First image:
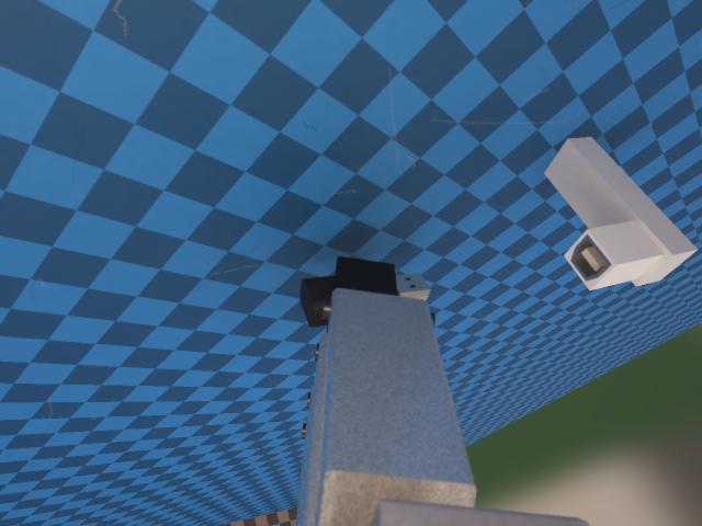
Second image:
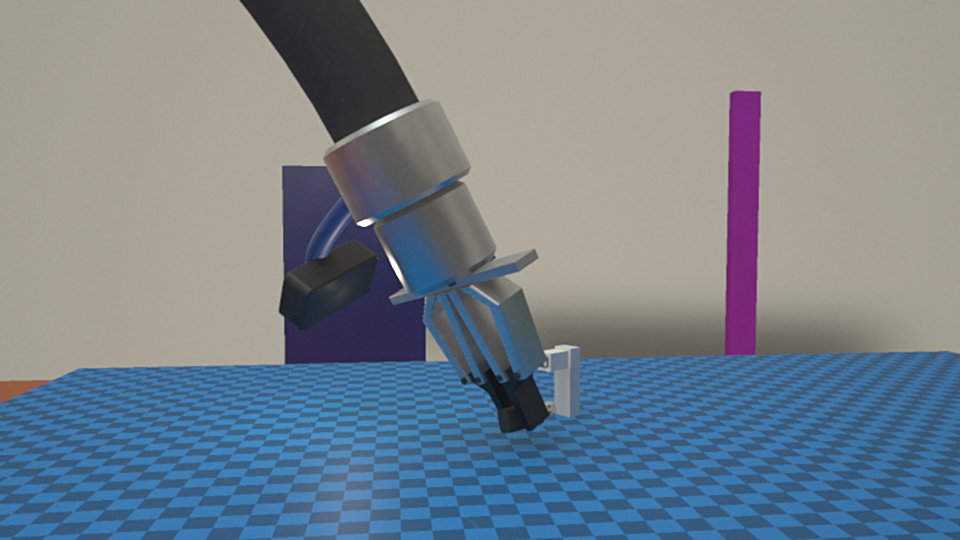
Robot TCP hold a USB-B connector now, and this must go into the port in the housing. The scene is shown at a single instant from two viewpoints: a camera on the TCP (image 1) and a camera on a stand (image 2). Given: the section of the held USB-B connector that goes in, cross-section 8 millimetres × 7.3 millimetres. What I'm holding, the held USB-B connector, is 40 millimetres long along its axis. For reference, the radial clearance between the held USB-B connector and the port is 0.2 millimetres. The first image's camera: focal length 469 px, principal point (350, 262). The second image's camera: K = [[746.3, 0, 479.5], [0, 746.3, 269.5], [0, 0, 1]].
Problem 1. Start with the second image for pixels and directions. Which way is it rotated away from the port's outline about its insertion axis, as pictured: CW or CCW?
CCW
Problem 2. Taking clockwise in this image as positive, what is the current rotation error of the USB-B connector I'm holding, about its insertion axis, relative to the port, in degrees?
-13°
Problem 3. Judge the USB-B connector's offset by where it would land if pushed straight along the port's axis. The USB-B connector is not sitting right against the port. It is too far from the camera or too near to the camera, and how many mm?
Too near to the camera, by 27 mm.
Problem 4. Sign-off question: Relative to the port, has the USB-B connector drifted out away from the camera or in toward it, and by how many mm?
In toward the camera, 27 mm
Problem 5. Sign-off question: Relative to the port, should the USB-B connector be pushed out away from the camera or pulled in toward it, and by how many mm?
Out away from the camera, 27 mm
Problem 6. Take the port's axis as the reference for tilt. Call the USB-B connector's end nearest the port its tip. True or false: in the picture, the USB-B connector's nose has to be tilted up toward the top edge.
False
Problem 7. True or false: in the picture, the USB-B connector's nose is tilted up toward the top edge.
True
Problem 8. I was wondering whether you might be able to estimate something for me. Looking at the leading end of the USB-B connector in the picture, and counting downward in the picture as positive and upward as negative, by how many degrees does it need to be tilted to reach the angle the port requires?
+3°
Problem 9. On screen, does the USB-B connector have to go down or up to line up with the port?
Up
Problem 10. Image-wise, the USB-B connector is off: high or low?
Low
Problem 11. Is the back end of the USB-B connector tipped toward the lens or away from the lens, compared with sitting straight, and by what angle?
Away from the lens, 3°
